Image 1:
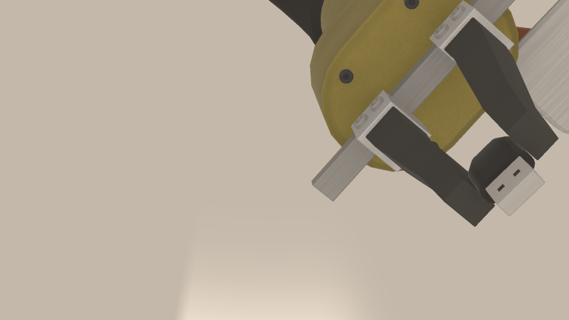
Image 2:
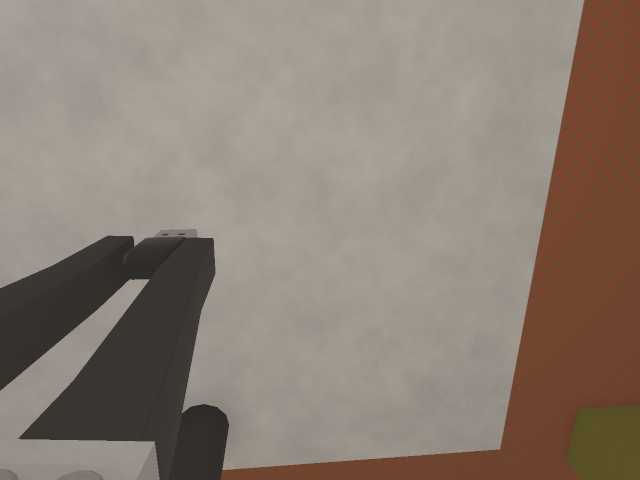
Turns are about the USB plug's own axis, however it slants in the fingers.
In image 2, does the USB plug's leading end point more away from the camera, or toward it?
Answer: Away
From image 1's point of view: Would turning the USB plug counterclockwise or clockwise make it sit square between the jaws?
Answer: Counterclockwise
